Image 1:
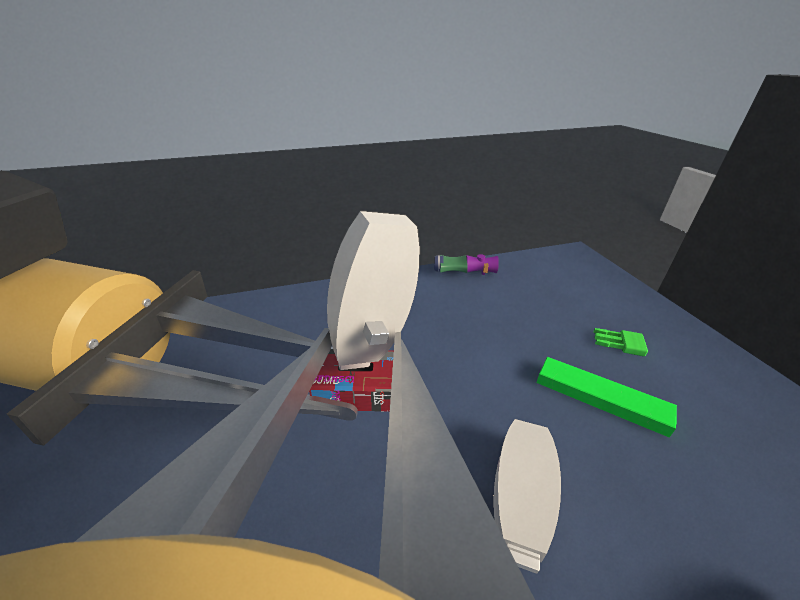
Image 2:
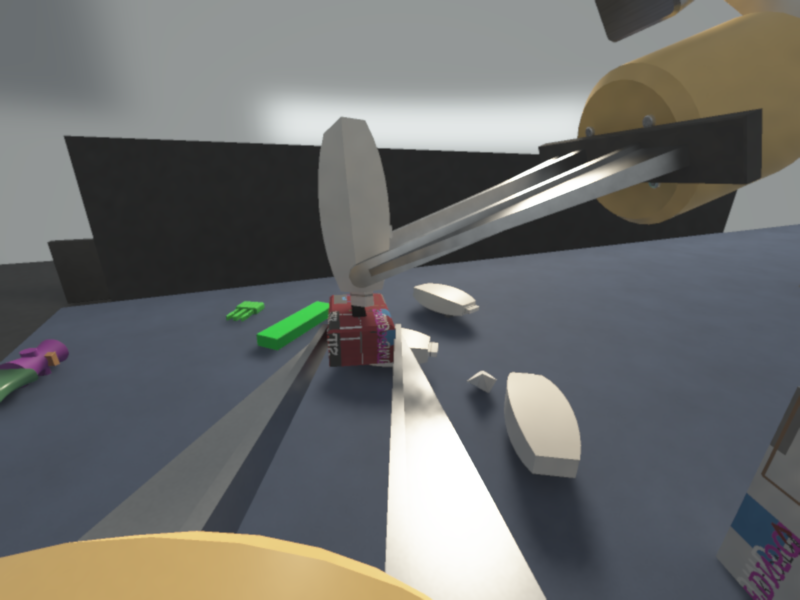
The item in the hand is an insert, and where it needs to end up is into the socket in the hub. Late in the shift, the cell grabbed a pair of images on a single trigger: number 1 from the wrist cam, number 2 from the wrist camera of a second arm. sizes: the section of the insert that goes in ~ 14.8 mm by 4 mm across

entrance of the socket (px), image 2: [358, 310]
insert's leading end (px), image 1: [353, 365]
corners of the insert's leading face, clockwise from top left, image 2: [351, 304], [359, 303], [373, 305], [365, 306]
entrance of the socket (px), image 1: [355, 366]

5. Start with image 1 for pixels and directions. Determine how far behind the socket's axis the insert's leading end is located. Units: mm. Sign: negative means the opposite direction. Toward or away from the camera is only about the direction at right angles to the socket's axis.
-2

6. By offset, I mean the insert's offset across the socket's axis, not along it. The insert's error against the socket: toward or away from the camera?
Toward
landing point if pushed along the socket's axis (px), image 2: [362, 310]
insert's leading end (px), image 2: [362, 305]
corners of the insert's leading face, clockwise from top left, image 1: [338, 364], [366, 361], [368, 366], [340, 370]

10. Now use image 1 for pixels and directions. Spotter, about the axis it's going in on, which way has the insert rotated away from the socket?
Counterclockwise
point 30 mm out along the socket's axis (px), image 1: [351, 318]
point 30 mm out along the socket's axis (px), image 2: [356, 241]
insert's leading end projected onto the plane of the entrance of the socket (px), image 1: [354, 369]

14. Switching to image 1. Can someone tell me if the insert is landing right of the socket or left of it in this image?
It's landing left of it.

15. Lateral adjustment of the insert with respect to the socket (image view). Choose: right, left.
Right

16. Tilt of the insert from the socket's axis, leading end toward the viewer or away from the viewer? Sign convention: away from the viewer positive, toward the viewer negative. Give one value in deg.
-1.5

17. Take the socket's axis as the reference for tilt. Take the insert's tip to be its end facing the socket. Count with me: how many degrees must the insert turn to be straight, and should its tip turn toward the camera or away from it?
1.5 degrees, away from the camera.

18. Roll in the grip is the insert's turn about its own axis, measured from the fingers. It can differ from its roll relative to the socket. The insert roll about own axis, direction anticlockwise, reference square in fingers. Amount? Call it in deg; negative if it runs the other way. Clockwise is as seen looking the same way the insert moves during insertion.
24.4
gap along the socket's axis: 2 mm
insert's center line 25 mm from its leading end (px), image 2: [356, 247]
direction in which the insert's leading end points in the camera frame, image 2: [0.09, 0.99, 0.12]
